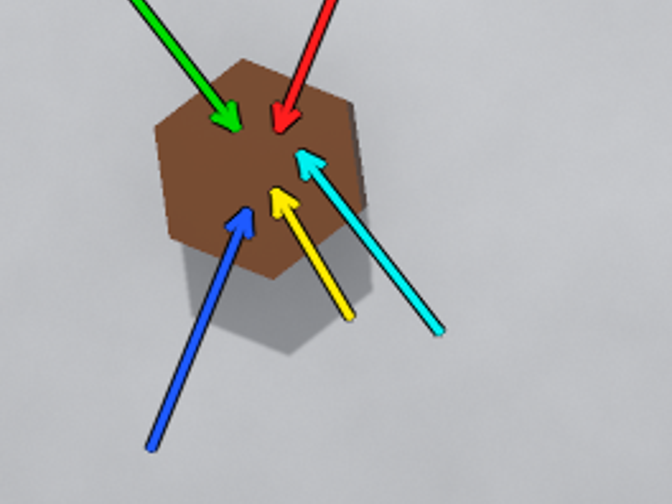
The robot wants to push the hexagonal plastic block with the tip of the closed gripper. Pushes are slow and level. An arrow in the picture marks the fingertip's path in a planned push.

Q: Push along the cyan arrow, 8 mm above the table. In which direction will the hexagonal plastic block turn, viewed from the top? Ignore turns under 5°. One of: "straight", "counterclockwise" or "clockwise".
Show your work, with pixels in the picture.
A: The push goes from [439, 331] to [301, 154].
In the picture, it goes mostly up.
The center of mass is at [264, 168].
The push's line passes right of the center of mass.
Pushing up, right of the center of mass, turns it counterclockwise.
Answer: counterclockwise
